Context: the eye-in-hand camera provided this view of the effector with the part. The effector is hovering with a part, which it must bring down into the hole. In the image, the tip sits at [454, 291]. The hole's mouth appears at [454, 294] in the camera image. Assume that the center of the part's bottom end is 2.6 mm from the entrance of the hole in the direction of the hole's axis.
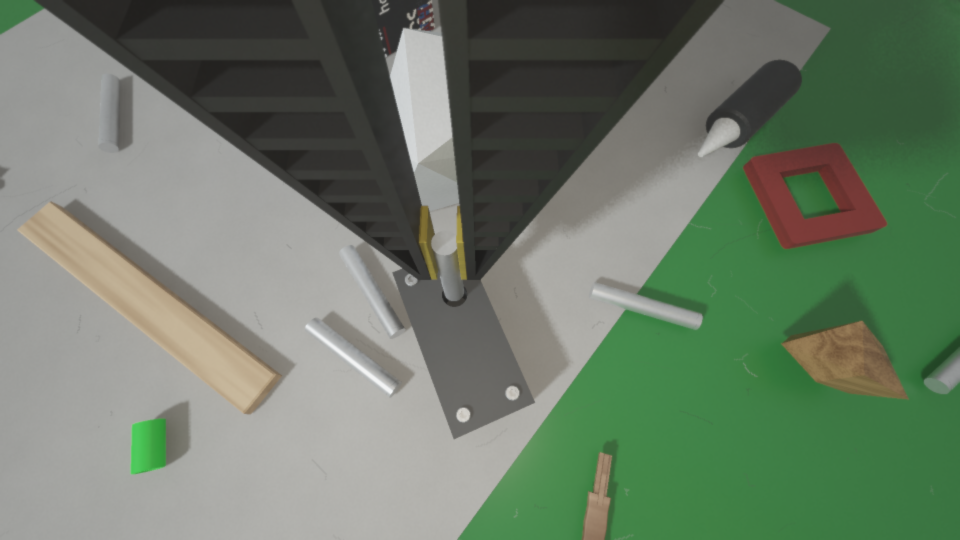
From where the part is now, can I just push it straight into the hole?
Yes. It's lined up and straight, so slide it straight in.
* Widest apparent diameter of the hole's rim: 26 px
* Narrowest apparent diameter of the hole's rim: 24 px
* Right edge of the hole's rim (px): [467, 292]
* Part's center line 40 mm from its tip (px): [445, 244]
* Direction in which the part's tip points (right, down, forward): [0.00, 0.35, 0.94]
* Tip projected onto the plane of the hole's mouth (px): [454, 293]
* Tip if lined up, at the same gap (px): [454, 292]
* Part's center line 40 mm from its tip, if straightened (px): [444, 244]
